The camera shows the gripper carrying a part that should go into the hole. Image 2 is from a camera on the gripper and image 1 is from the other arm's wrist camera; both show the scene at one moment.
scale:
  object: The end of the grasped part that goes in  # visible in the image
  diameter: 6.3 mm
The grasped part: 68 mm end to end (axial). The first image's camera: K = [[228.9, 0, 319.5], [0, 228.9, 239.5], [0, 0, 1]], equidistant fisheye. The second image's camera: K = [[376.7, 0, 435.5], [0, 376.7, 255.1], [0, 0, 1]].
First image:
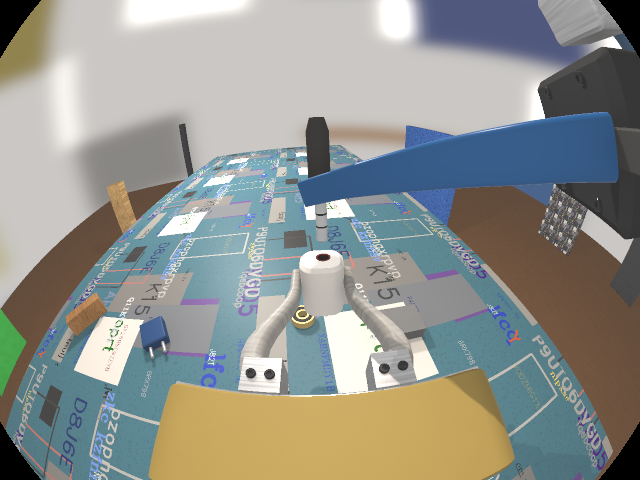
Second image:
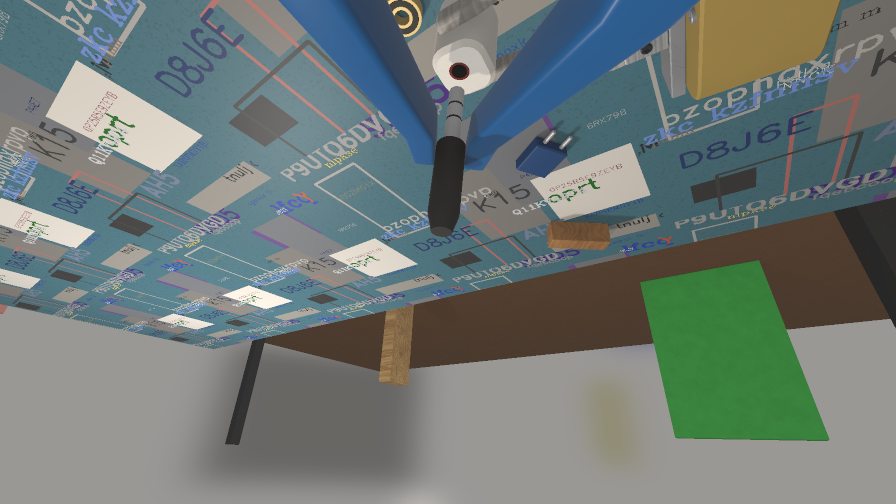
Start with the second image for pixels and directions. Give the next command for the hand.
It's lined up and straight, so slide it straight in.
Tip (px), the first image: [322, 240]
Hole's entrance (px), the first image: [323, 257]
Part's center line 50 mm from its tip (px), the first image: [318, 152]
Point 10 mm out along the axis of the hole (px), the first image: [322, 242]
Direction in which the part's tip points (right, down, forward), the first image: [0.05, 0.89, 0.46]
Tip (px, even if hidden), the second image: [457, 90]
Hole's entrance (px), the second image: [459, 71]
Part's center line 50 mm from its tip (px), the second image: [446, 189]
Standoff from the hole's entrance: 11.3 mm
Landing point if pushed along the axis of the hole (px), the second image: [459, 71]
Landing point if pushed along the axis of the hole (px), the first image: [323, 257]
